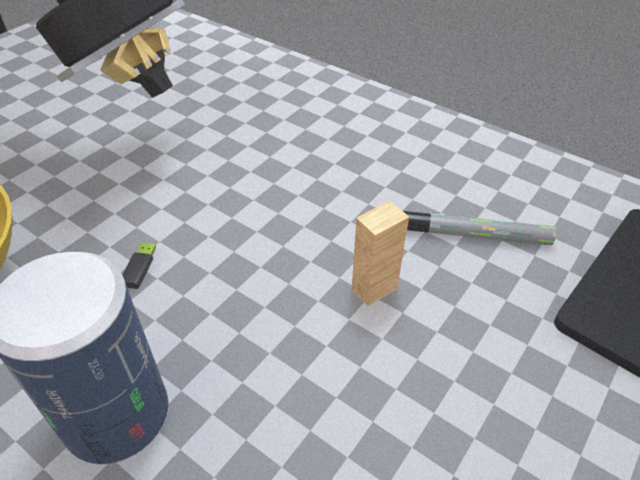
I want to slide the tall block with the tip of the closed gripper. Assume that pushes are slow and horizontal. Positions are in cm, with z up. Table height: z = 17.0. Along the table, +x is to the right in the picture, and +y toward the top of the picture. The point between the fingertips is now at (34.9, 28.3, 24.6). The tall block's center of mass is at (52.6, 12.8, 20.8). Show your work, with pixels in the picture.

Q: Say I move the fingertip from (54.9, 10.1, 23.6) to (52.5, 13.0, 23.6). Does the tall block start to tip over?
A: Center of mass: (378, 255)
Path: (421, 258) to (380, 226)
The push is 6.6 cm up, and the edge of the base is 1.0 cm past the center of mass.
Tipping takes table friction over about 0.2, and most tables have more.
Answer: Yes.
